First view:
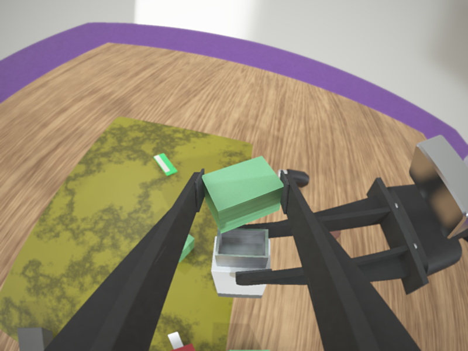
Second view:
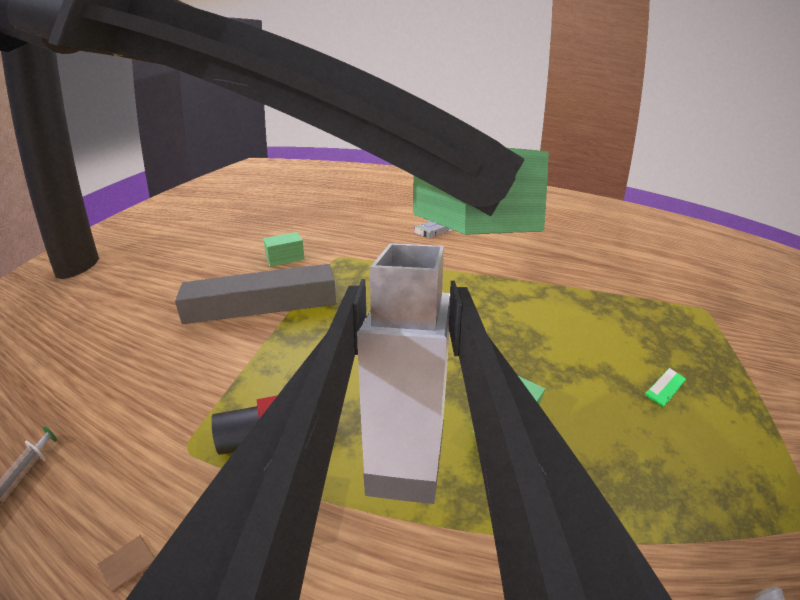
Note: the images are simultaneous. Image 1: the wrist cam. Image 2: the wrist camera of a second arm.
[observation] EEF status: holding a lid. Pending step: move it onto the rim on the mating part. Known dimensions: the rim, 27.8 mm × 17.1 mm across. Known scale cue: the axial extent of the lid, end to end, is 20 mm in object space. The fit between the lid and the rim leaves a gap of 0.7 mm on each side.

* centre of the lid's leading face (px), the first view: (241, 205)
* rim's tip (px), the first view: (242, 242)
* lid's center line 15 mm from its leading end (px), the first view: (242, 187)
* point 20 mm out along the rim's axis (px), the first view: (243, 222)
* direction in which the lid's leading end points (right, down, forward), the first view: [0.02, 0.67, 0.74]
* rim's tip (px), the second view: (410, 255)
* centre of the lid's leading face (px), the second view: (473, 221)
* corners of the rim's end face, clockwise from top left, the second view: (389, 243), (444, 245), (438, 270), (369, 267)
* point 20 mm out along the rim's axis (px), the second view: (411, 183)
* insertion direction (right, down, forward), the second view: [-0.01, 0.94, 0.35]
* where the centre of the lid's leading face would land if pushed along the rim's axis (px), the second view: (471, 257)
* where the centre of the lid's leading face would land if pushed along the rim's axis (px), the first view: (241, 215)

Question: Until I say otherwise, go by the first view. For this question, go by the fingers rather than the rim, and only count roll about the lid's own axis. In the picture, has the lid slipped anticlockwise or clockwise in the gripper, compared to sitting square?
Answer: anticlockwise

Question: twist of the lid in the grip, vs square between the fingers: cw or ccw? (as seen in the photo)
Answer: ccw

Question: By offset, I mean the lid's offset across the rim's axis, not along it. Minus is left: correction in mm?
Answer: 0.9 mm

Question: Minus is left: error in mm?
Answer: -0.9 mm

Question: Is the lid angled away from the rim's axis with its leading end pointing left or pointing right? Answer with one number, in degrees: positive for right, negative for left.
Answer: +0.3

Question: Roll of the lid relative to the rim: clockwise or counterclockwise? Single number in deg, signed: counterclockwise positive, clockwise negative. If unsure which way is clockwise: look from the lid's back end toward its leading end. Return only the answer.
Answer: +27.5

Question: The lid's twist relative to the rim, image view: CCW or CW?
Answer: CCW

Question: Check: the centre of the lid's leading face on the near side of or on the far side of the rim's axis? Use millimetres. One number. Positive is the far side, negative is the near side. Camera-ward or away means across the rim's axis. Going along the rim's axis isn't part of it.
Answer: +16.9

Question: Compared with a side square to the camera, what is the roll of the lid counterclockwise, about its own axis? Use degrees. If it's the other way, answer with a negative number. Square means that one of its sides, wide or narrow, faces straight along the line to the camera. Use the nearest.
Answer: +25.8
